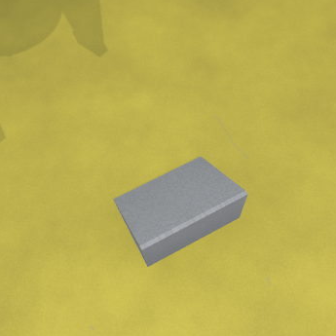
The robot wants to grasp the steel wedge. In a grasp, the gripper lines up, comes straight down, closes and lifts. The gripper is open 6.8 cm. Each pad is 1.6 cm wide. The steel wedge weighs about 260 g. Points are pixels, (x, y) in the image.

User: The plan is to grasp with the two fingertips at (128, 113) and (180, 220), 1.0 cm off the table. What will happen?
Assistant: A finger hits the steel wedge on the way in.
